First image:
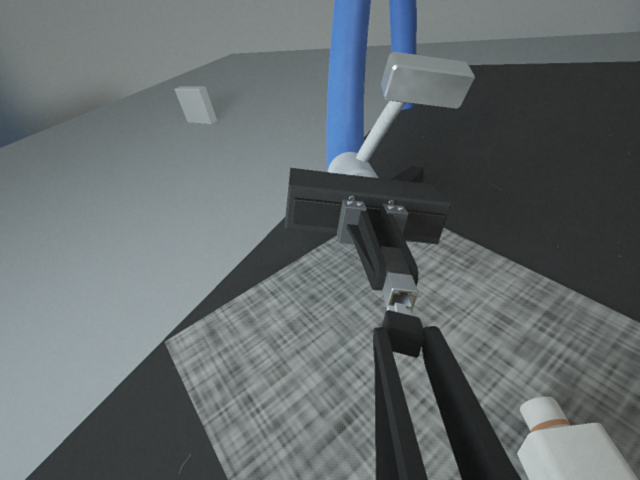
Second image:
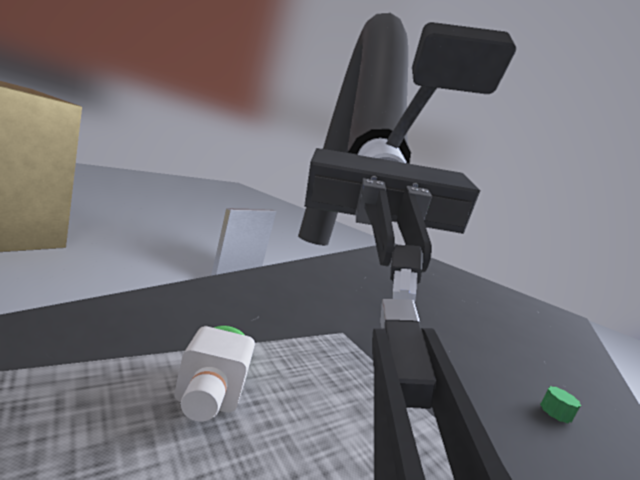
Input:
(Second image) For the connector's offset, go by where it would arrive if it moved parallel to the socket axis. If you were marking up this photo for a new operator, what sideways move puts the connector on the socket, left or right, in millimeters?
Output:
Left, 5 mm
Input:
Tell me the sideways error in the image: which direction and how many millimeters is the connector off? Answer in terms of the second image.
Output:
Right, 5 mm
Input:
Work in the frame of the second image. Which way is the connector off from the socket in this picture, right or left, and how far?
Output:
Right, 5 mm
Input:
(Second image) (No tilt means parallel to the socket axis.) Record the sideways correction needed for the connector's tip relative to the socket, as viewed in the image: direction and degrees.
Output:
Right, 13°
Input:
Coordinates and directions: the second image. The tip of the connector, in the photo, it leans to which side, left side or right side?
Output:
left
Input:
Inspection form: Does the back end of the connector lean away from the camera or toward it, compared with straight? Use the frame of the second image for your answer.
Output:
The back end leans 14° toward the camera.
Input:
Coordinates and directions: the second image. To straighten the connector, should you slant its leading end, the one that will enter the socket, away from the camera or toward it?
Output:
toward
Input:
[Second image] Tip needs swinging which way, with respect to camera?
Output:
Toward the camera.
